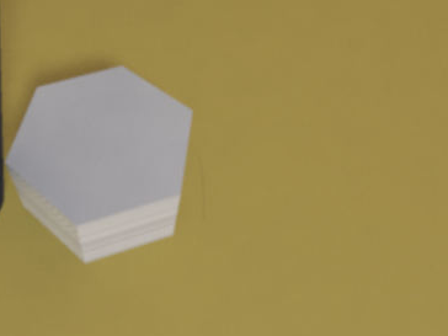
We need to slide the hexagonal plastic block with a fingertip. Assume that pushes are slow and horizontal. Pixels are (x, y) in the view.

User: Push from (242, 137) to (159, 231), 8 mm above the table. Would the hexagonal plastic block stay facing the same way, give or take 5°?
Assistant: No.
